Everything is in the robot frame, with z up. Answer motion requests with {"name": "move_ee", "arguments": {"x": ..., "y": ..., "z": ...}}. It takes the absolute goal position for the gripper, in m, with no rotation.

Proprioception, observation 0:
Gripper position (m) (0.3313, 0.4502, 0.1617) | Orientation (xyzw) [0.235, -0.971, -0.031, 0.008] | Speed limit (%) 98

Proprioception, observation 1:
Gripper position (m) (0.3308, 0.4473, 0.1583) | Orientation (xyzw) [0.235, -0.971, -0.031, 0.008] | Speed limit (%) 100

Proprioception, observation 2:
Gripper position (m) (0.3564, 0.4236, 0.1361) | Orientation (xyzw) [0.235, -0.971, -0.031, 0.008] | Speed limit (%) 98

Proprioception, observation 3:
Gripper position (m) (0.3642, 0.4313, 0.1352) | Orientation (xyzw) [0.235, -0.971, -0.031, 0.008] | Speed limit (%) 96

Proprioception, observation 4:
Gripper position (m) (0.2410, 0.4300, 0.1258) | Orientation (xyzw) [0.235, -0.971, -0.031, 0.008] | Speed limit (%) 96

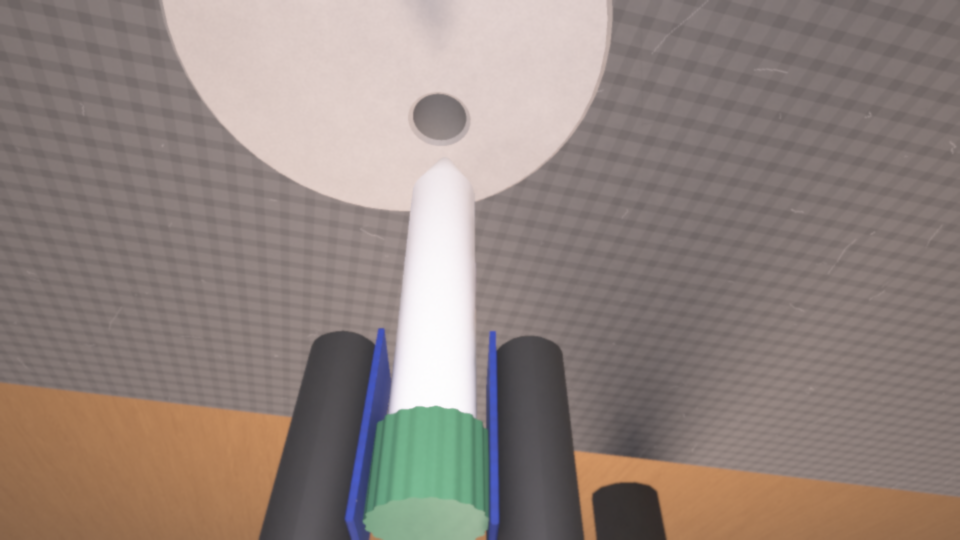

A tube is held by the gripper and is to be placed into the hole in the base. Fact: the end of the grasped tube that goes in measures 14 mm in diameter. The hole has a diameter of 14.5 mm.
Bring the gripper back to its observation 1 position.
{"name": "move_ee", "arguments": {"x": 0.3308, "y": 0.4473, "z": 0.1583}}
